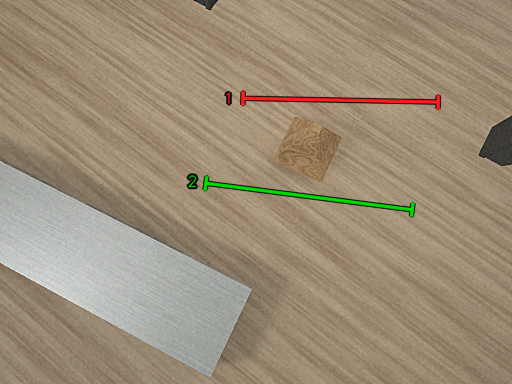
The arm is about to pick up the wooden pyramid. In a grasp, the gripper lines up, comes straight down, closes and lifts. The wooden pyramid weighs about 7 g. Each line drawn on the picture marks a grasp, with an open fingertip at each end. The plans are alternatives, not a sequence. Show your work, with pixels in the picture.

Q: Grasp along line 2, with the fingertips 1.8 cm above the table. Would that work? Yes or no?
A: Open fingertips: (205, 183) and (412, 209)
Way in: clear.
Between the pads: nothing. They close 1.8 cm to the side of it.
Answer: No

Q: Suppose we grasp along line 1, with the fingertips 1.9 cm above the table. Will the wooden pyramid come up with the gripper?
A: Open fingertips: (242, 98) and (438, 102)
Way in: clear.
Between the pads: nothing. They close 0.7 cm to the side of it.
Answer: No
